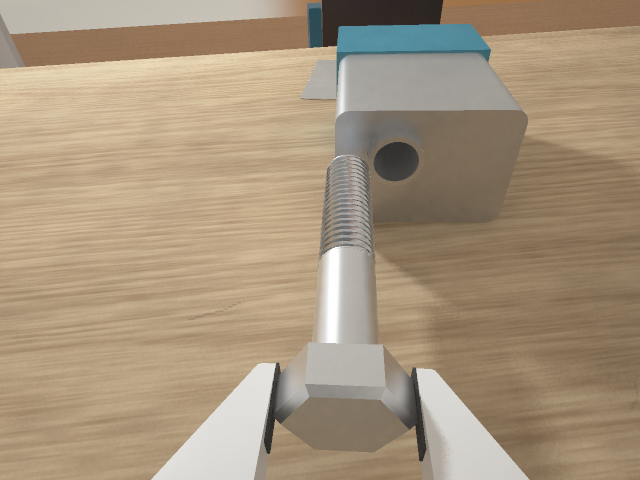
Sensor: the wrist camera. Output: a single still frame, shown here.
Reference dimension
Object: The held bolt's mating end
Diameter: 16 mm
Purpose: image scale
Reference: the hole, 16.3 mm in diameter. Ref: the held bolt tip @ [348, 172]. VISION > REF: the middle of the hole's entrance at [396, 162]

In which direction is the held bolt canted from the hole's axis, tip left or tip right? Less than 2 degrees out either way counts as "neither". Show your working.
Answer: Tip at [348, 172]
50 mm back along its center line: [346, 270]
If it were straight, that would be at [346, 270]
The difference has a component of 0.0 px left
At about 3.68 px/mm, that's 0.0 / 3.68 = 0.0 mm
Its tail end leans asin(0.0 / 50) = 0° that way
Answer: neither
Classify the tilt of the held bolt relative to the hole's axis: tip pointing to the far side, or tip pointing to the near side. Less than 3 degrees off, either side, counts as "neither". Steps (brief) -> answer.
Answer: Tip at [348, 172]
50 mm back along its center line: [346, 270]
If it were straight, that would be at [346, 270]
The difference has a component of 0.0 px to the near side
At about 2.63 px/mm, that's 0.0 / 2.63 = 0.0 mm
Its tail end leans asin(0.0 / 50) = 0° that way
Answer: neither
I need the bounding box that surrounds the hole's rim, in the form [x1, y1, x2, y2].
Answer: [373, 142, 419, 181]
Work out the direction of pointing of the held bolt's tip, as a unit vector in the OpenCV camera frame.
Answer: [0.06, -0.65, 0.76]
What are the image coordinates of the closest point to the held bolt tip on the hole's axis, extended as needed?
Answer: [397, 168]
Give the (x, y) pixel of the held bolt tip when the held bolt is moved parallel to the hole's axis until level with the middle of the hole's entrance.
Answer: [348, 166]
